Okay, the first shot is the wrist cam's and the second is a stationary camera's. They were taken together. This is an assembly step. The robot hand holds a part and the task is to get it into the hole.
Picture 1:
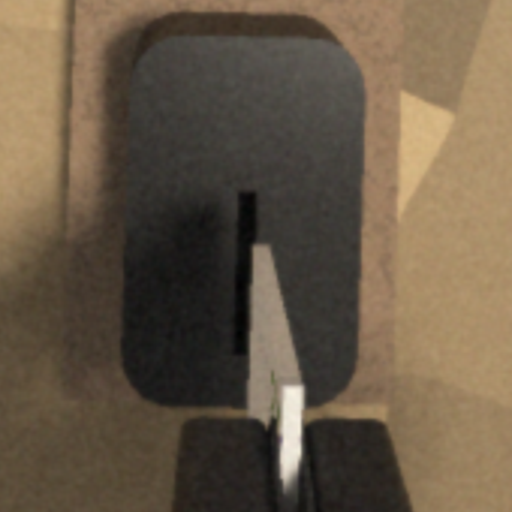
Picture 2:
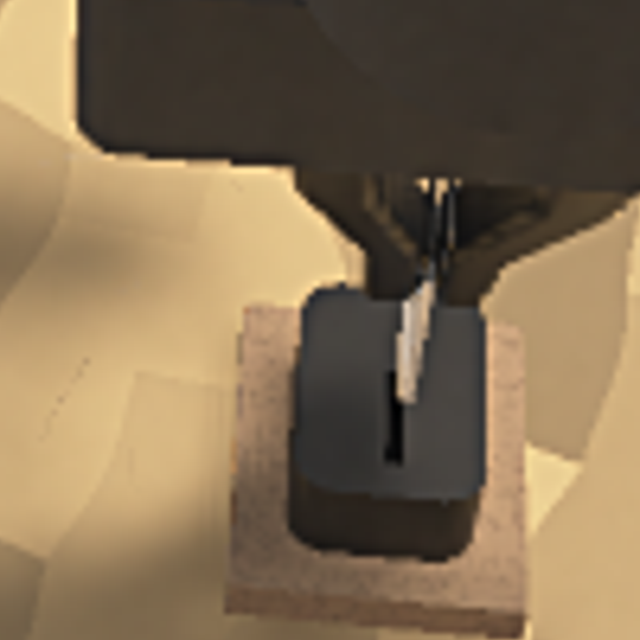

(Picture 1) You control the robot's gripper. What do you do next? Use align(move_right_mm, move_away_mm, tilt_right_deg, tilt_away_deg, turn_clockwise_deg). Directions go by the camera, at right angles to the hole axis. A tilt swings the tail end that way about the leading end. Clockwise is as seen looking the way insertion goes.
align(-0.2, 0.0, 0, 0, 0)
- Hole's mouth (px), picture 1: (245,273)
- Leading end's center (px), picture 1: (258,334)
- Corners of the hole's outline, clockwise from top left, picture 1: (238,190), (258,191), (253,356), (232,355)
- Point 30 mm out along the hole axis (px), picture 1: (267,390)
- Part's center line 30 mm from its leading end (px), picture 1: (286,492)
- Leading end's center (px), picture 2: (406,356)
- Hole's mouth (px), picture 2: (394,417)
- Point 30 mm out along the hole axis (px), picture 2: (414,310)
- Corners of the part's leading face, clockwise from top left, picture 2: (401,310), (412,311), (411,402), (400,401)
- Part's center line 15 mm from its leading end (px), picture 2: (416,301)
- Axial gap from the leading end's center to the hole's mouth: 17.4 mm
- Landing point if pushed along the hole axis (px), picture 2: (395,417)
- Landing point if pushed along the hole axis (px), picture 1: (246,272)
